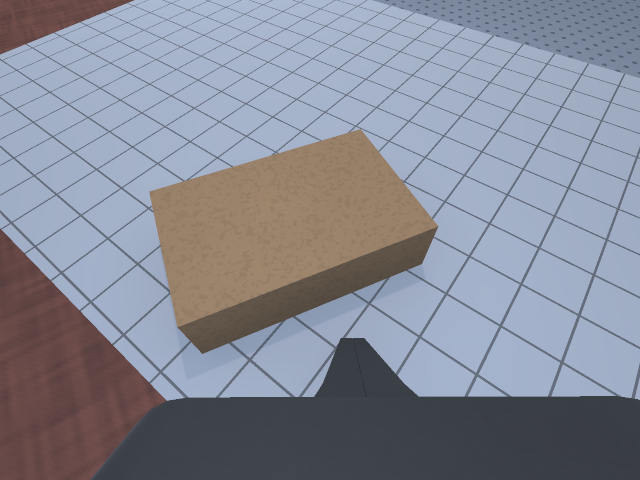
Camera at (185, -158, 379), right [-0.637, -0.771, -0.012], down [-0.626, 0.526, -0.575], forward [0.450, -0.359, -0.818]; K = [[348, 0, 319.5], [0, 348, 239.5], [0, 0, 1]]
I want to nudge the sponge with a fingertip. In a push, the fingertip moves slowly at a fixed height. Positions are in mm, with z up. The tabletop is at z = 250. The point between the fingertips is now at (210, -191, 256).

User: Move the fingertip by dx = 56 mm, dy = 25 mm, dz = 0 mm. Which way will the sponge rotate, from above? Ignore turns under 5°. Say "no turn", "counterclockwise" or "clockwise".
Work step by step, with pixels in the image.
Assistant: The push goes from (352, 347) to (212, 281).
In the image, it goes mostly left.
The center of mass is at (290, 229). Projected to the push's height, it's at (291, 239).
The push's line passes below the center of mass.
Pushing left, below the center of mass, turns it clockwise.
Answer: clockwise
